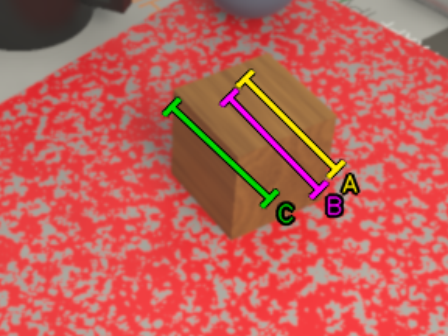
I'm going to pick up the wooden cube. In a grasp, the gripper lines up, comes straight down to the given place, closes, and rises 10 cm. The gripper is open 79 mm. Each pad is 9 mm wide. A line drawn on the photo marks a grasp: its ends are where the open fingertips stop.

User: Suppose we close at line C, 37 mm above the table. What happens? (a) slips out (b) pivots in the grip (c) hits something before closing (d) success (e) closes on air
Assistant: d
